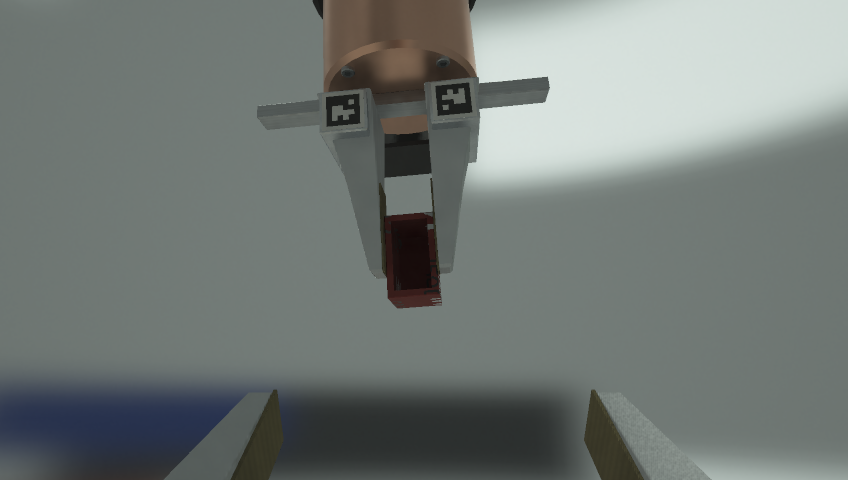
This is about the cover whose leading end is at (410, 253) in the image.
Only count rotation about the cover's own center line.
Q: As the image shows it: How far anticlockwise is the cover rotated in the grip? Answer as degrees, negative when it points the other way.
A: 0
